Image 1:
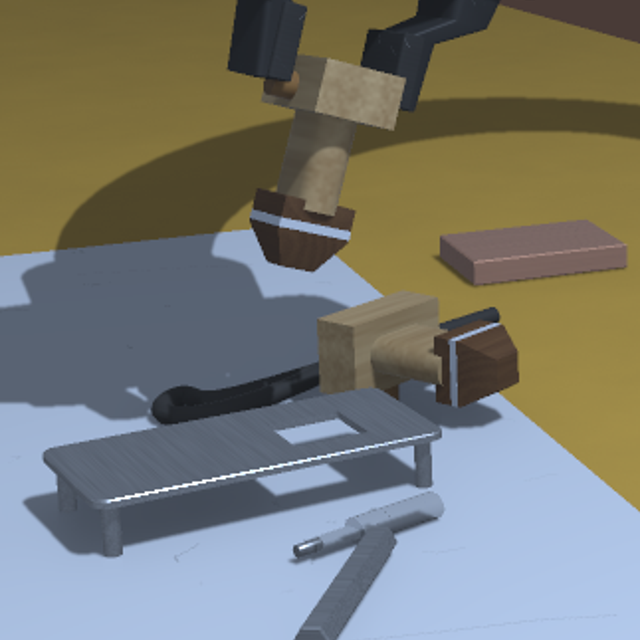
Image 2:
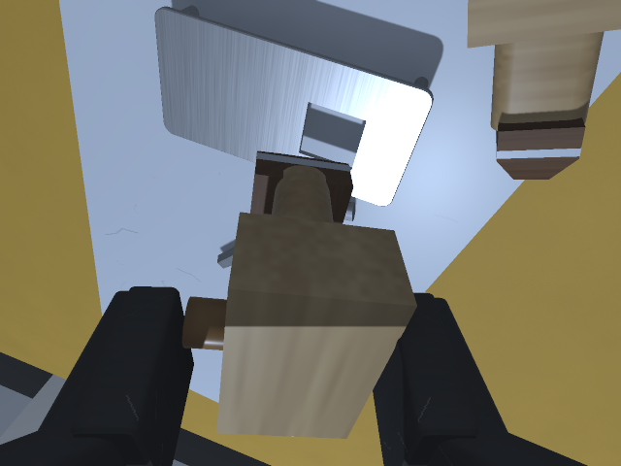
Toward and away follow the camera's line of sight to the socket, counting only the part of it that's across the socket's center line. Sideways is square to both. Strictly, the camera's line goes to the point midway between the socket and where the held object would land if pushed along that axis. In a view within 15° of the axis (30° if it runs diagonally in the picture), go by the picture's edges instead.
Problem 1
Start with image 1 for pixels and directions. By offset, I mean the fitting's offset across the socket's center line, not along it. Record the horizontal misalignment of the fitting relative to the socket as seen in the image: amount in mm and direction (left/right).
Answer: 5.3 mm left
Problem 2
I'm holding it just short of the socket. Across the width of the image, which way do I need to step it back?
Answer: To the right.
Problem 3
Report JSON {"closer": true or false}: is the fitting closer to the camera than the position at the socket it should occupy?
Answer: {"closer": false}
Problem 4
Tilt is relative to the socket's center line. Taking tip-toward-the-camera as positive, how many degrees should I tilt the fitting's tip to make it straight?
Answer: -12 degrees
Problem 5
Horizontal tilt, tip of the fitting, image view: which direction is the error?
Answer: Left
